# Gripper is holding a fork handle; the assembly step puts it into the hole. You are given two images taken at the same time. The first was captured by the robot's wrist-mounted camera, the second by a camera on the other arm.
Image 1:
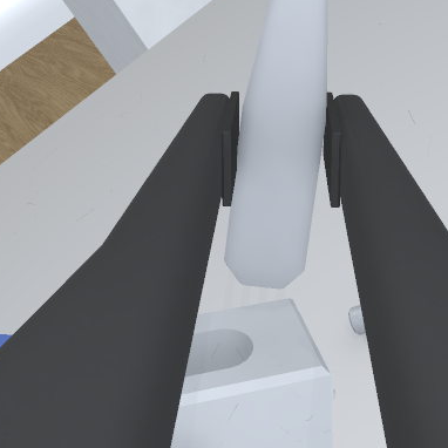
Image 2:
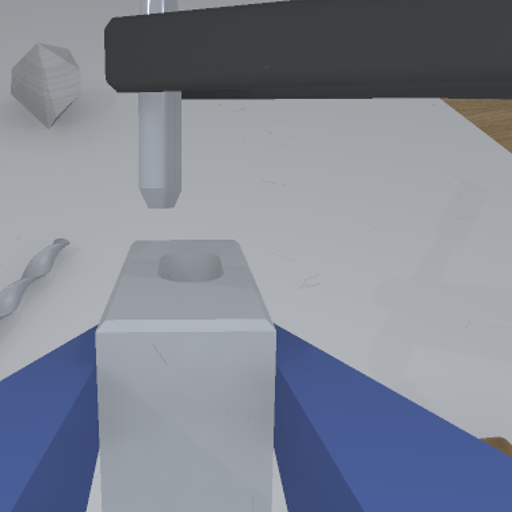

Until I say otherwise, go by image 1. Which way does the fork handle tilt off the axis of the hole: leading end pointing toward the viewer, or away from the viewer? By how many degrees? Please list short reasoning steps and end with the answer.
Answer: If it were straight, the fork handle would be seen about 59° from end-on
It's seen about 61° from end-on
Its rear end leans 61 - 59 = 2° away from the viewer, so its leading end points toward the viewer
Final answer: 2° toward
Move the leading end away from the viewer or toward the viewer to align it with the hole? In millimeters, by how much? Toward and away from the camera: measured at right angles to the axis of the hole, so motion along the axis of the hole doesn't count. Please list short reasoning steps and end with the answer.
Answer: Image 1: leading end at (262, 282), hole at (196, 353)
Image 2: leading end at (161, 208), hole at (190, 265)
Let g be the gap along the axis, d the offset away from image 1's camera, and s the offset to the right in image 1
s ≈ 13.3 mm
In image 1 it looks 11.3 mm out along the axis: 0.81 g + 0.59 d - 0.03 s = 11.3
In image 2 it looks -6.1 mm across the axis (right is positive): -0.99 d + 0.16 s = -6.1
Solving: g = 8.4 mm, d = 8.3 mm
Final answer: 8.3 mm toward
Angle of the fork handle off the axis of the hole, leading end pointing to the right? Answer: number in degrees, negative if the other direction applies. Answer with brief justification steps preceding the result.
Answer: Leading end at (262, 282)
50 mm back along its center line: (294, 34)
If it were straight, that would be at (252, 35)
The difference has a component of 42.7 px to the right
At about 5.42 px/mm, that's 42.7 / 5.42 = 7.9 mm
Its rear end leans asin(7.9 / 50) = 9° that way, so its leading end points to the left
Final answer: -9
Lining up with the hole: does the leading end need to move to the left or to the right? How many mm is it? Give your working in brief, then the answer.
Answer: Leading end at (262, 282), hole at (196, 353)
Gap along the axis ≈ 8.5 mm
Pushed straight in, it lands at (263, 320)
Its miss has a component of 69.1 px to the right
Scale that way ≈ 5.19 px/mm
Offset = 69.1 / 5.19 = 13.3 mm
Final answer: 13.3 mm left
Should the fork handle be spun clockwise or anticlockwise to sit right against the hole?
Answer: anticlockwise
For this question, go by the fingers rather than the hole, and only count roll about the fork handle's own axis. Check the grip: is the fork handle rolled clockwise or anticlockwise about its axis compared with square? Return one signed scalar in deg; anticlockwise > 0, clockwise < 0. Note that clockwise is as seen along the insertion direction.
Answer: 1
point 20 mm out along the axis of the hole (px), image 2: (189, 159)
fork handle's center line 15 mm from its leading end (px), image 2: (161, 137)
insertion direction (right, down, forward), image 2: [0.00, 0.98, 0.18]
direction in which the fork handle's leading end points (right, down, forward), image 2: [0.01, 1.00, 0.02]
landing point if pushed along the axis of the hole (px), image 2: (161, 247)
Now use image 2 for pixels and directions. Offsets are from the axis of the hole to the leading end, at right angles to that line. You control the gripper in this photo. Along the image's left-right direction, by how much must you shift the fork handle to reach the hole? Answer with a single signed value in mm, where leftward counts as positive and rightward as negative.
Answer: -5.7 mm
